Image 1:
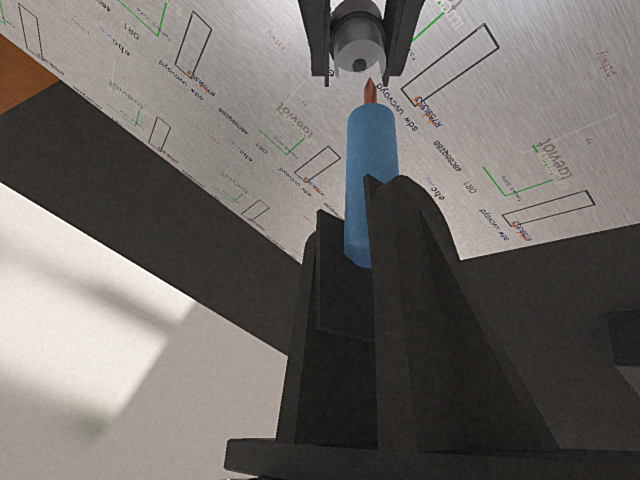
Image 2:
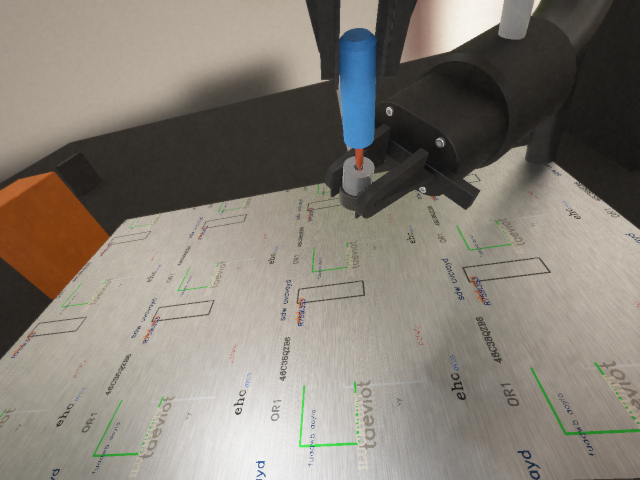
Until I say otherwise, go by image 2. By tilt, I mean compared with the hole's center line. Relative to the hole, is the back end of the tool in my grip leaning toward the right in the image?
No

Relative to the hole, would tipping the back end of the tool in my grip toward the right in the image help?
Yes

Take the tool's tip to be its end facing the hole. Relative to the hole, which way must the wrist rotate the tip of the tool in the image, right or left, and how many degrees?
Left, 5 degrees

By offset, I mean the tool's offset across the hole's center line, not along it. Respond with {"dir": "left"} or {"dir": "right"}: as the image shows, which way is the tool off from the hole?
{"dir": "right"}

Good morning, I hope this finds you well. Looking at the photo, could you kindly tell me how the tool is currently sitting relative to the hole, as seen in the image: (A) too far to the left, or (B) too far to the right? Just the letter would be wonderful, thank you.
B

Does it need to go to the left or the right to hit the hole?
left

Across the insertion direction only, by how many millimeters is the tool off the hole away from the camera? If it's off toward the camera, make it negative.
-4.0 mm
